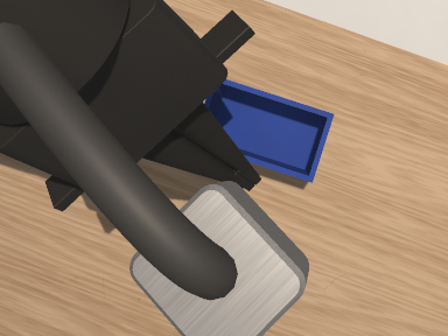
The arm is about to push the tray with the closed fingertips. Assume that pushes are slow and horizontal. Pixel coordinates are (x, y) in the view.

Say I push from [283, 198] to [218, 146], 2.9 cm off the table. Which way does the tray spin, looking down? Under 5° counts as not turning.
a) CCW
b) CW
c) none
b
